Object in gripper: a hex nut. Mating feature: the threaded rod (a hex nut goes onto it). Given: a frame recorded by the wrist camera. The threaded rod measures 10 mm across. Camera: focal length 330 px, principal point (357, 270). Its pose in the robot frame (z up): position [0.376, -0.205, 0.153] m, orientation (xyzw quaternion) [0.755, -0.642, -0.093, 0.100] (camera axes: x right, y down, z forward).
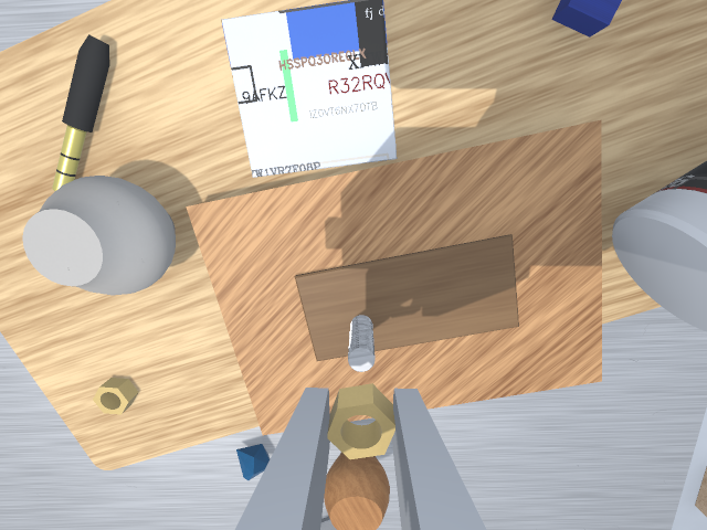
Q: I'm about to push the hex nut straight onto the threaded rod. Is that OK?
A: Yes. It's lined up and straight, so push it straight on.
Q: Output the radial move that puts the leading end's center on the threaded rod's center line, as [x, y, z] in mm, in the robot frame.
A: [-0.2, 0.0, 0.0]
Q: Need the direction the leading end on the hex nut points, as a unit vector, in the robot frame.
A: [0.00, 0.00, -1.00]
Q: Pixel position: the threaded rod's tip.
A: (361, 360)
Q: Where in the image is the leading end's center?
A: (361, 409)
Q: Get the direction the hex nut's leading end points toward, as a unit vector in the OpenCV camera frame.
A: [0.02, -0.27, 0.96]
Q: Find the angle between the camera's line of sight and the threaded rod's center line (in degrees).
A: 31
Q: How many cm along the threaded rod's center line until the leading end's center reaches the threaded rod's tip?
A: 2.62 cm
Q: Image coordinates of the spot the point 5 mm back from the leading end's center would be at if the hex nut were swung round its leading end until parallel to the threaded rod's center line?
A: (361, 422)
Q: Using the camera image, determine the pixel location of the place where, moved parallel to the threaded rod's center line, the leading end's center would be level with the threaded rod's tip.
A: (361, 360)
